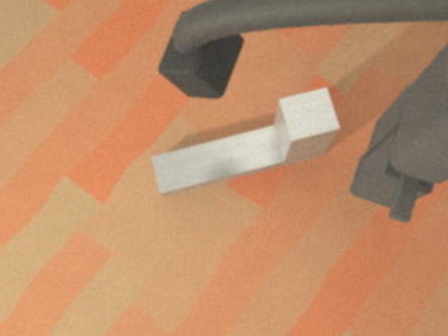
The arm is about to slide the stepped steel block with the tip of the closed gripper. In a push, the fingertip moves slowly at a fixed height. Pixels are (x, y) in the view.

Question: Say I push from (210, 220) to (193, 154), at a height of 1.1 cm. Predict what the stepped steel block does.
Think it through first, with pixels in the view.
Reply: In the view, it goes mostly up.
The center of mass is at (267, 143). Projected to the push's height, it's at (266, 148).
The push's line passes left of the center of mass.
Pushing up, left of the center of mass, turns it clockwise.
Answer: It slides, and turns clockwise by about 30° (seen from above).
